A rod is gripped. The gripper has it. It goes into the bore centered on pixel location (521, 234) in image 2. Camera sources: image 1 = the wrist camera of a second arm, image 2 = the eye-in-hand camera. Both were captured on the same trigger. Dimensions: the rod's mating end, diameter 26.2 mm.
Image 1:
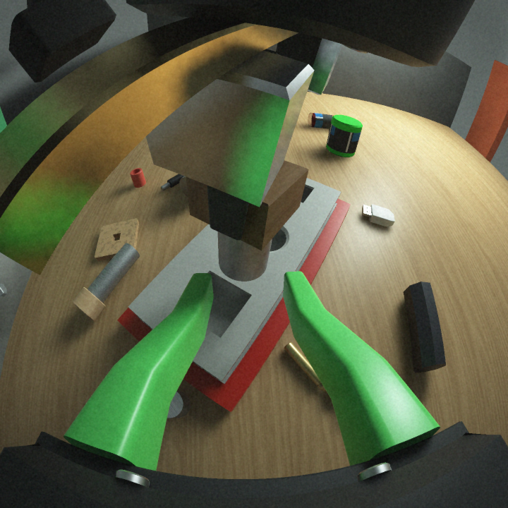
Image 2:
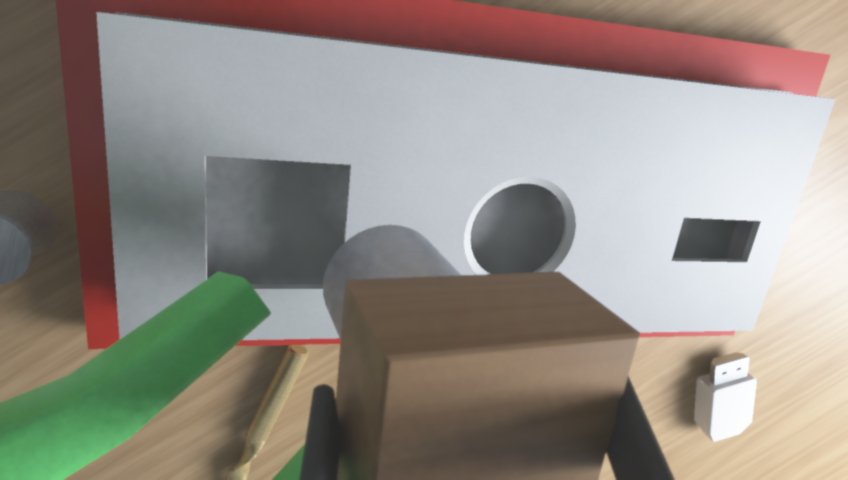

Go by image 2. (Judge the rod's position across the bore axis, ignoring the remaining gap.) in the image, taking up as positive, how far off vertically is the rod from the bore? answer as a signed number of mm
-0.7 mm

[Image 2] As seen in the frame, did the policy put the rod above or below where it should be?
Below

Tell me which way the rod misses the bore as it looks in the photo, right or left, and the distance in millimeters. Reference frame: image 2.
Left, 38.8 millimeters

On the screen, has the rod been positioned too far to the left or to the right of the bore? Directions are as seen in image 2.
It has been positioned too far to the left.

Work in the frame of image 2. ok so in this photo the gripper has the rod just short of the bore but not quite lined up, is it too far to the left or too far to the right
too far to the left

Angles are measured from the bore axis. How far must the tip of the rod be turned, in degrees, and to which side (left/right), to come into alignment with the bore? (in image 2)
6 degrees, right

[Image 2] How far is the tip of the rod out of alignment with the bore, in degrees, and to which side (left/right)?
6 degrees, left

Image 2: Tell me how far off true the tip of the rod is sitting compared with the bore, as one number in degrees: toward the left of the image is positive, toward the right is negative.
6°
